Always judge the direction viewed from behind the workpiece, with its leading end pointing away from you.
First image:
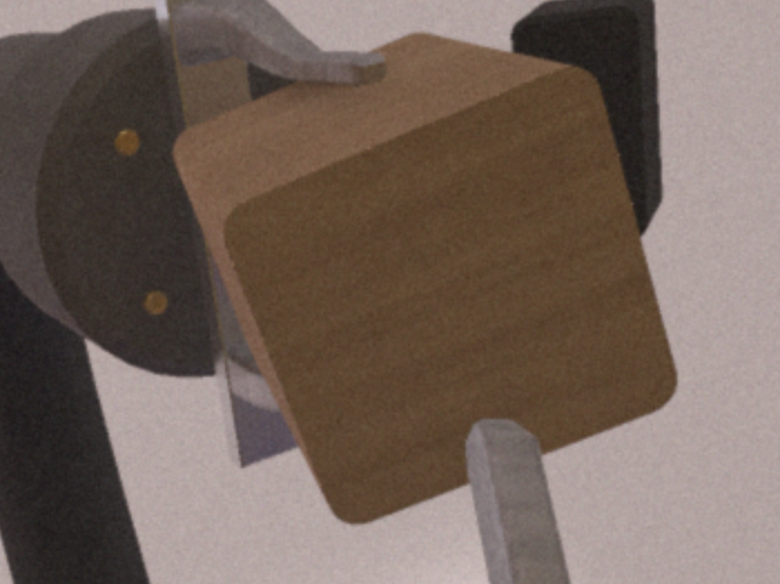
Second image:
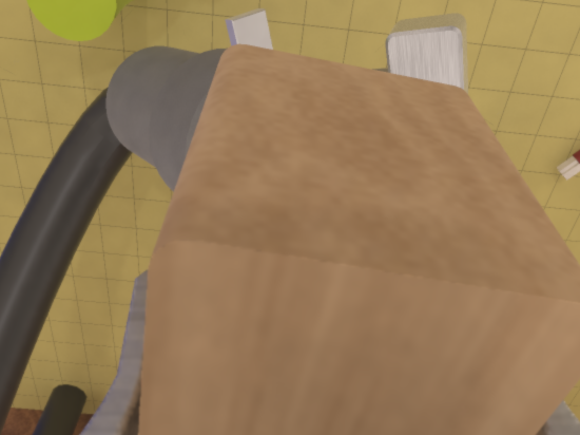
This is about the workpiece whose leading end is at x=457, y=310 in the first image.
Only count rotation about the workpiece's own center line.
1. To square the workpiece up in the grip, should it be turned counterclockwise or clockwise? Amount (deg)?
Counterclockwise, 12 deg
